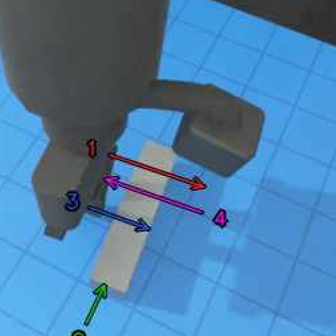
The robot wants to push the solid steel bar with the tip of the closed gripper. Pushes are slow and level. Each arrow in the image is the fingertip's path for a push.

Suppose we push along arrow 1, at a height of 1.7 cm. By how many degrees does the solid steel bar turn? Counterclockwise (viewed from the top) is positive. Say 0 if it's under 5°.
-47
